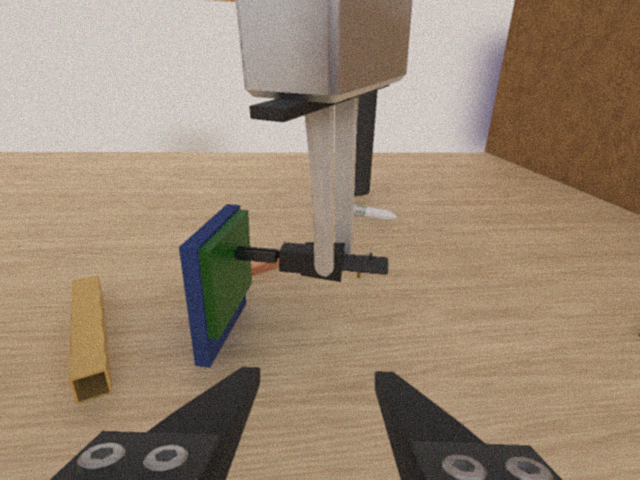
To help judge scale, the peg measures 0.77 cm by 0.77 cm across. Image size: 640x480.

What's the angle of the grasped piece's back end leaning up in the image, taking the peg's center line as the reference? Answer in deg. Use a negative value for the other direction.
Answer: 0.1

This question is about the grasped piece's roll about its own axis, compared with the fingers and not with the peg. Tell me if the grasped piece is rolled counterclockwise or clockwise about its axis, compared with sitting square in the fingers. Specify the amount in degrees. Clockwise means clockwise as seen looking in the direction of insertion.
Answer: 5.4° clockwise

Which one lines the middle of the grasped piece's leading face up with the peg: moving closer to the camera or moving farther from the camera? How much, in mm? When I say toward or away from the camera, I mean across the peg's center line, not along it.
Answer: Unclear from this view: somewhere between 6.0 mm closer and 7.0 mm farther. A closer look or another angle would help.

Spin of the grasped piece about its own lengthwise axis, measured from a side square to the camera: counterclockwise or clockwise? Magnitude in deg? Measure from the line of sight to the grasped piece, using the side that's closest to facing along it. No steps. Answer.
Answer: 27.5° counterclockwise

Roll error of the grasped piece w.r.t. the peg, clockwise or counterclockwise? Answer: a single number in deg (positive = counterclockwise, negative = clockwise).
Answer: 0.0

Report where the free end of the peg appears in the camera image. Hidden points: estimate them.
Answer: (278,256)

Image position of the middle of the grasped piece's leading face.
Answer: (281,256)

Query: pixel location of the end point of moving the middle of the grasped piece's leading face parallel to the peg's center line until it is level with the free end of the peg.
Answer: (278,256)

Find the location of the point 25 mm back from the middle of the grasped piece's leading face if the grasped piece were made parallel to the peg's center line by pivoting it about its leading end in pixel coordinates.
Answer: (316,259)
